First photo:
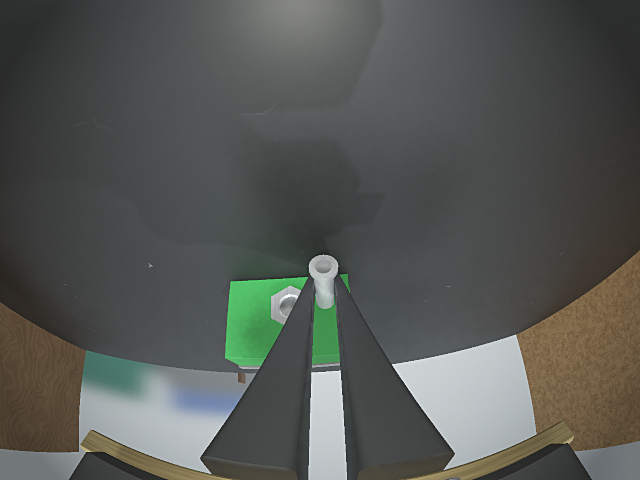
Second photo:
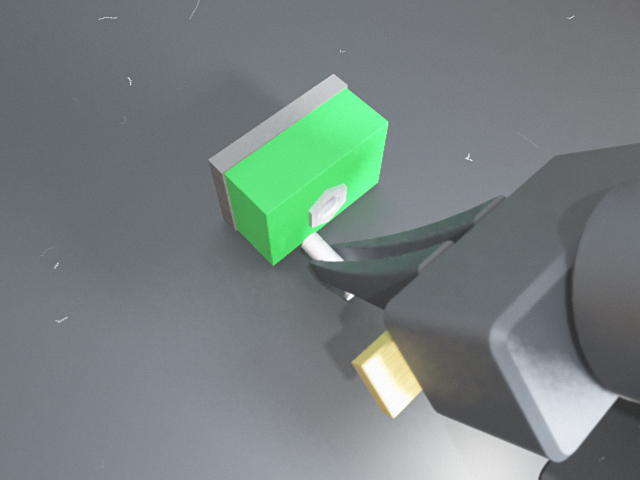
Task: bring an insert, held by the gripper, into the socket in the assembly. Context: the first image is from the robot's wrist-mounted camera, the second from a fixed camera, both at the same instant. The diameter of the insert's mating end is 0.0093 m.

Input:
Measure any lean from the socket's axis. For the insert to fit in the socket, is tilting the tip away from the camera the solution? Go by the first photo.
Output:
Yes
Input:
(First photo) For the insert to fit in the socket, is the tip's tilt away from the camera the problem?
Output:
No
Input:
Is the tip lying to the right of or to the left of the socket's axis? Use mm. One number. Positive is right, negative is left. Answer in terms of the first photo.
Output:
19
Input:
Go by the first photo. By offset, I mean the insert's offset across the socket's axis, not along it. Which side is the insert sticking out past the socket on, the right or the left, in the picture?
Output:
right
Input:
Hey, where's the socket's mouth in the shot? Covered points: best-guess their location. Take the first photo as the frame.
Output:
[290, 306]
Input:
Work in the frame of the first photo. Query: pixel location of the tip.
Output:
[325, 301]
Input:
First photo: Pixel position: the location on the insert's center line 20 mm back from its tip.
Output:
[324, 280]
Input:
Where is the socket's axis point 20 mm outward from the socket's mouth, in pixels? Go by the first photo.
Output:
[285, 291]
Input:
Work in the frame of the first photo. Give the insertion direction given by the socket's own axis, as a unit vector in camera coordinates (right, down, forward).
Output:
[0.02, 0.58, 0.81]
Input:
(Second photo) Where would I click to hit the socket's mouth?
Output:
[329, 207]
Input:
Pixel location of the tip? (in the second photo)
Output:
[308, 239]
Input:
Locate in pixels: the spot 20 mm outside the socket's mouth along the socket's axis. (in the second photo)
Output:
[359, 235]
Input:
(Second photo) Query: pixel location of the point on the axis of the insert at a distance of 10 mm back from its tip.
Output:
[324, 255]
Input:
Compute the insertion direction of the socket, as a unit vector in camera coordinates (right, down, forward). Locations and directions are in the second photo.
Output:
[-0.68, -0.65, 0.35]
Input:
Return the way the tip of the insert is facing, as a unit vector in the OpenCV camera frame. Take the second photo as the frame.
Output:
[-0.68, -0.69, 0.25]
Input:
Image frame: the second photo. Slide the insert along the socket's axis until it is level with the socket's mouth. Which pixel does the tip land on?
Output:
[298, 230]
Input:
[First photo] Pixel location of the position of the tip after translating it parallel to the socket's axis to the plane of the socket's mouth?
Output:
[325, 305]
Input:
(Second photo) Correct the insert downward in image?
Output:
No
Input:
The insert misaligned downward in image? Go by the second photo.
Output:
Yes
